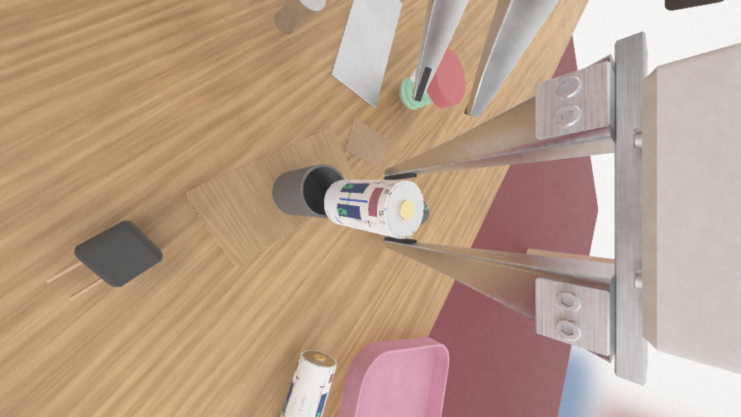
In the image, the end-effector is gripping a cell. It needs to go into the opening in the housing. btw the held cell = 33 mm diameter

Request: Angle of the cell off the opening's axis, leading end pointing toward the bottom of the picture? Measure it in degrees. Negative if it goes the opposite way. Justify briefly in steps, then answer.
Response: Leading end at (343, 202)
50 mm back along its center line: (391, 208)
If it were straight, that would be at (391, 202)
The difference has a component of 5.9 px toward the bottom of the picture
At about 1.7 px/mm, that's 5.9 / 1.7 = 3.5 mm
Its rear end leans asin(3.5 / 50) = 4° that way, so its leading end points toward the top of the picture
So: -4

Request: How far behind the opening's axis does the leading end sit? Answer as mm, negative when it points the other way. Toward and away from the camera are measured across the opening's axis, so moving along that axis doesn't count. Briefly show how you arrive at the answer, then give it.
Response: Leading end at (343, 202), opening at (325, 191)
Gap along the axis ≈ 3.5 mm
Pushed straight in, it lands at (340, 202)
Its miss has a component of 14.8 px away from the viewer
Scale that way ≈ 1.17 px/mm
Offset = 14.8 / 1.17 = 12.6 mm
So: 12.6
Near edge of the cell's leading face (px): (323, 203)
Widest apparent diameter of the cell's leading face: 45 px
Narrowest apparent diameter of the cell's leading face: 37 px
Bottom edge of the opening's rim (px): (326, 215)
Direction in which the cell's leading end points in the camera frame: [-0.65, -0.09, 0.75]
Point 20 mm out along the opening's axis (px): (341, 189)
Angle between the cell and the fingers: 5°
